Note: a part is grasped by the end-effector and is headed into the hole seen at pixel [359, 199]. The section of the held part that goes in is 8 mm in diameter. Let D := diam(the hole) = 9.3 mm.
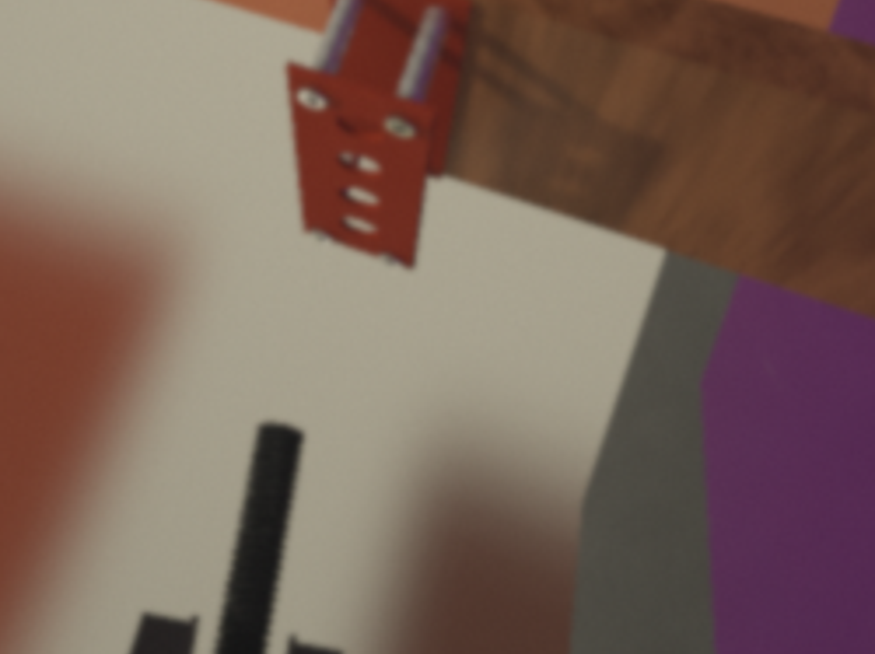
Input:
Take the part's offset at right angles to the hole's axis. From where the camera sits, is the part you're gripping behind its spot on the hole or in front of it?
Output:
In front
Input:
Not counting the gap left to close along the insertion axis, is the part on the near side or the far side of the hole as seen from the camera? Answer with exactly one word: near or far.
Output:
near
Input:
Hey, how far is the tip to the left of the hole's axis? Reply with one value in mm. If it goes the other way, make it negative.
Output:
-0.5
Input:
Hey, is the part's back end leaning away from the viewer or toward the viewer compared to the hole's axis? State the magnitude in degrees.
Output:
toward, 7 degrees
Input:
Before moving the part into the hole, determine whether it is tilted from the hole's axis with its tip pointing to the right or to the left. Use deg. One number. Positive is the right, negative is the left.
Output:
-10
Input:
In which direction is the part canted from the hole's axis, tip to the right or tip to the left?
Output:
left
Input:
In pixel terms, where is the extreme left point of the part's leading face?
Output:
(257, 425)
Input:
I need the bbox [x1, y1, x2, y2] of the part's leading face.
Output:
[257, 421, 305, 439]
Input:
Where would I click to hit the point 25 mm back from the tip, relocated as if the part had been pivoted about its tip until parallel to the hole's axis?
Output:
(215, 618)
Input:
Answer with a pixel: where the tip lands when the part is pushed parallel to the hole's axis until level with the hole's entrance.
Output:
(382, 141)
